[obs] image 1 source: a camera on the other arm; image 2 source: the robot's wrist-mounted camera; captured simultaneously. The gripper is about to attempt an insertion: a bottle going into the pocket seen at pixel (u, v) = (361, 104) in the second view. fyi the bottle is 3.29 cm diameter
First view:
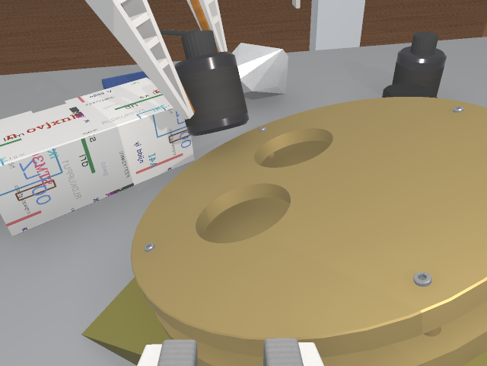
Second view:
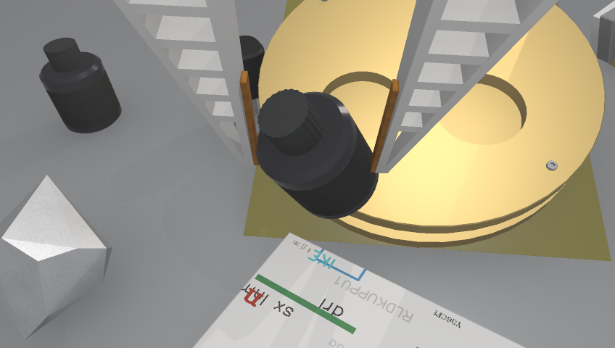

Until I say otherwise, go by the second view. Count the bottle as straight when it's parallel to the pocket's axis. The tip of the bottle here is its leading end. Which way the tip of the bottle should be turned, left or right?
It should be turned to the left.
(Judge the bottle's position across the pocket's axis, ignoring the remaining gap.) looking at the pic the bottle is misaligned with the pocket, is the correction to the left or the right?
to the right
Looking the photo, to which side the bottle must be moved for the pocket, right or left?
Right
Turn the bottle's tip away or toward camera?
toward
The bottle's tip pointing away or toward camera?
away
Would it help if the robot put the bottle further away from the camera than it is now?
Yes
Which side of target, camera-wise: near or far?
Near.
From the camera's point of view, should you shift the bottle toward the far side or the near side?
The far side
